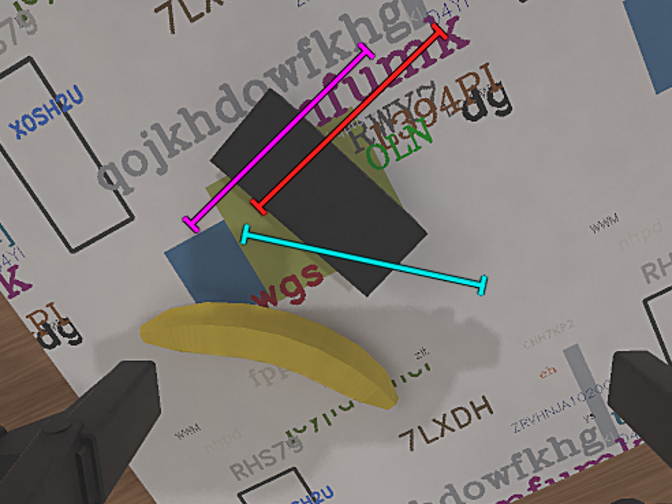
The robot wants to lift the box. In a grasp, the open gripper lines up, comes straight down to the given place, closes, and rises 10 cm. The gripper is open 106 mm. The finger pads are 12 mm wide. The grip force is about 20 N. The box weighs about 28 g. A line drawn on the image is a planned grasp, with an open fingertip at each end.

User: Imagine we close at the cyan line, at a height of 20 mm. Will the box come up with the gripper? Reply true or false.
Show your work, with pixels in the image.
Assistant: Open fingertips: (245, 234) and (482, 285)
Way in: clear.
The fingers overlap it by 19 mm from their tips.
They meet a corner or a slope.
That's too steep for friction to hold.
Answer: false
